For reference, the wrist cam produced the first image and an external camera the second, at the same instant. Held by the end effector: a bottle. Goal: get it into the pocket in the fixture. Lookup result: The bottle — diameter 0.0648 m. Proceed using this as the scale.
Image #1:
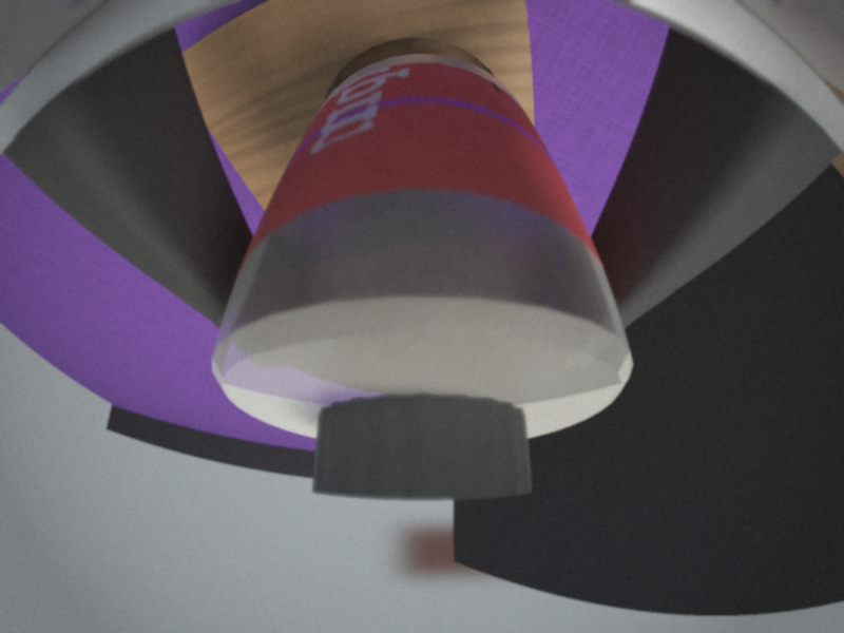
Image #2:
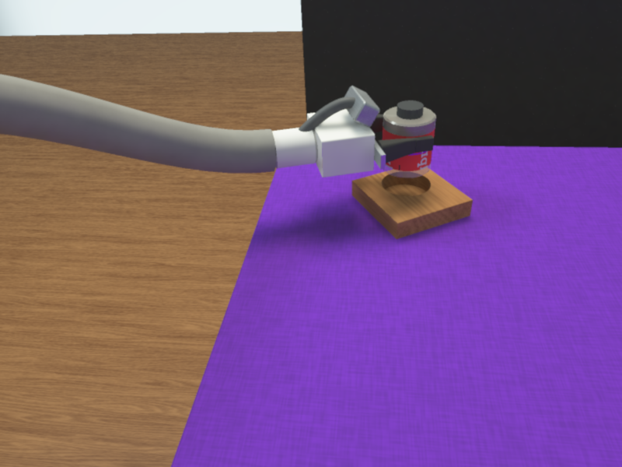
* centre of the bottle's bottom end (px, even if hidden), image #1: [421, 158]
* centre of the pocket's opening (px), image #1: [415, 127]
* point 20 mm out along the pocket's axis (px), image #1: [414, 154]
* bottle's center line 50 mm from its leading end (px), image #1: [421, 299]
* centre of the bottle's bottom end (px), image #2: [405, 166]
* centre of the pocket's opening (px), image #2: [405, 183]
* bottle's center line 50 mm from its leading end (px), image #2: [408, 132]
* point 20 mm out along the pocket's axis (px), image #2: [407, 170]
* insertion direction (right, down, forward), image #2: [0.04, 0.81, 0.59]
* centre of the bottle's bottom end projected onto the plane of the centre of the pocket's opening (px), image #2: [404, 182]
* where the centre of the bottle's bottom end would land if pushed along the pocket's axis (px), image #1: [421, 123]
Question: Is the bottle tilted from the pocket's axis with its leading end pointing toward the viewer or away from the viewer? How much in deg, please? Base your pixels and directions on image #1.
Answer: 0.0°
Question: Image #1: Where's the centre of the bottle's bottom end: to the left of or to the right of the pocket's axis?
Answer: right
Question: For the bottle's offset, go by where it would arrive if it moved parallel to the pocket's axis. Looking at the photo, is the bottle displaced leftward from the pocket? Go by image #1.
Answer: No
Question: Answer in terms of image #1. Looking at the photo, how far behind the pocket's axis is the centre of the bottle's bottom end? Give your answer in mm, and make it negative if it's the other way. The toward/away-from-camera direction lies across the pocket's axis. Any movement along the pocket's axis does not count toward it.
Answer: -1.4
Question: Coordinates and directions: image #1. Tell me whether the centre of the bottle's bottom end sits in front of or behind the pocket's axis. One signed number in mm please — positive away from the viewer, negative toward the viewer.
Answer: -1.4
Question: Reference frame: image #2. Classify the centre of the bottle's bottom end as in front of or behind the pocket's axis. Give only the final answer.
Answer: behind
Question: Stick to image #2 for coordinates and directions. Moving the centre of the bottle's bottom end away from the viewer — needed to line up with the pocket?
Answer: no
